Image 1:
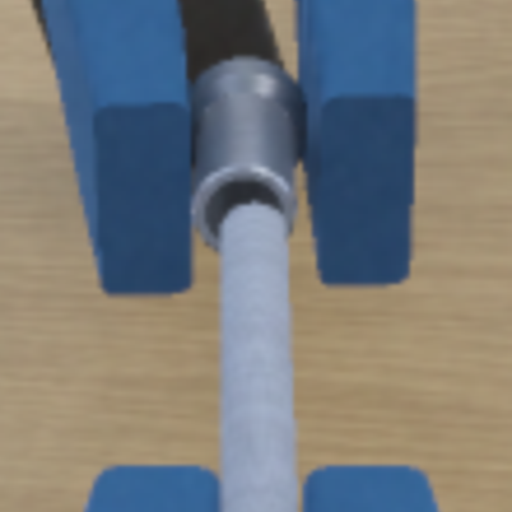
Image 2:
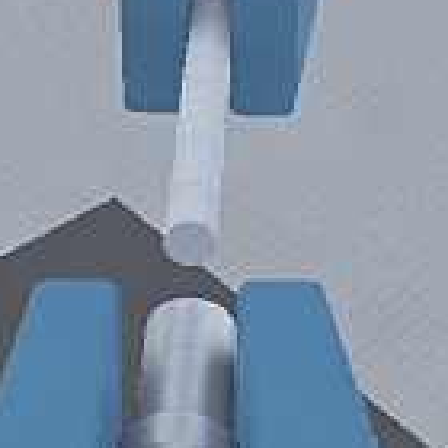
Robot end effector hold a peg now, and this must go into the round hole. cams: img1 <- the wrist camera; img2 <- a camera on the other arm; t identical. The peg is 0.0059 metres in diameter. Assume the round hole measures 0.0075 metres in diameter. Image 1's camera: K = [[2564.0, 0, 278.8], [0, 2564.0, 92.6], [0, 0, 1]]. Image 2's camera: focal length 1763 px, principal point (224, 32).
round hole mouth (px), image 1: (244, 214)
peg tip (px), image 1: (253, 231)
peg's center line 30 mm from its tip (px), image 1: (257, 436)
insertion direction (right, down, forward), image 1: [-0.01, -0.40, 0.92]
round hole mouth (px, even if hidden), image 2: (192, 329)
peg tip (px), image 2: (189, 243)
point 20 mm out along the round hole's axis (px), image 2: (203, 214)
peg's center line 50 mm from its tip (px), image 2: (209, 42)
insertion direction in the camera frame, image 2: [-0.05, 0.54, -0.84]
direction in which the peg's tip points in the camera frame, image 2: [-0.04, 0.45, -0.89]
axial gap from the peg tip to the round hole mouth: 10.4 mm
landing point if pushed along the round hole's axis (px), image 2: (183, 305)
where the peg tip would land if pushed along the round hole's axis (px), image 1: (254, 181)
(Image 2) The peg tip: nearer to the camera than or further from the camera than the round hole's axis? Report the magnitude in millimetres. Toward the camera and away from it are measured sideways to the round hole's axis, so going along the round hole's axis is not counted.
nearer, 3.3 mm
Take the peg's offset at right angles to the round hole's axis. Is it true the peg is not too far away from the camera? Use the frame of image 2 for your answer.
Yes
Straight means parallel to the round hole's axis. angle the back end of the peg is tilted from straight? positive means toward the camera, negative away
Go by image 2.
-6°
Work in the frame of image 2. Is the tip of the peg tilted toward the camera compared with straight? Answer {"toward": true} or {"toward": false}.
{"toward": true}
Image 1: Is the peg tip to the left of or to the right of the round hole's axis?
right
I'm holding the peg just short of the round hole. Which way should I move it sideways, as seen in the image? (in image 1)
Left.
